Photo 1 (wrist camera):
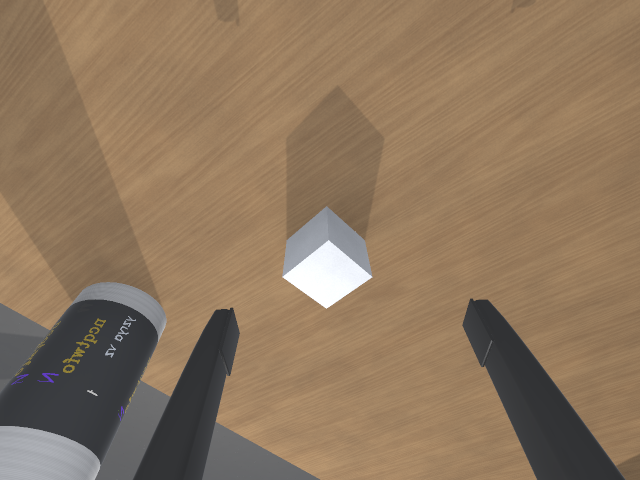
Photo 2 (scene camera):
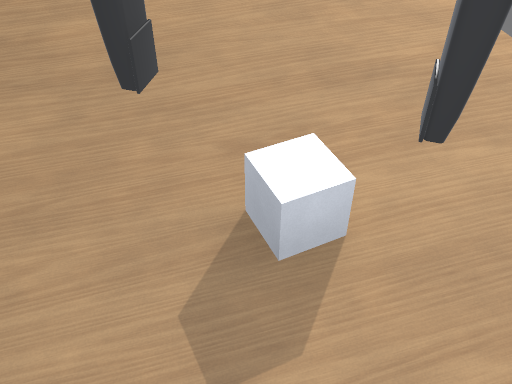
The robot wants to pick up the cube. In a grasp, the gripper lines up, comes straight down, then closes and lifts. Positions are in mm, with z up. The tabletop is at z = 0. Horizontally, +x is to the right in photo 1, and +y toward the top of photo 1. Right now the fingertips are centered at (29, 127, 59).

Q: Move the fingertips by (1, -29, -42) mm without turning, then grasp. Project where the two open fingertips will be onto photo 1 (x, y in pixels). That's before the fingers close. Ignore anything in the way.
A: (258, 299) and (428, 293)

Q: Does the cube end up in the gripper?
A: No.

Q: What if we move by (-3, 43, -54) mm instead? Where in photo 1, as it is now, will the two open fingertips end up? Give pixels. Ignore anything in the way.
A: (238, 175) and (440, 167)
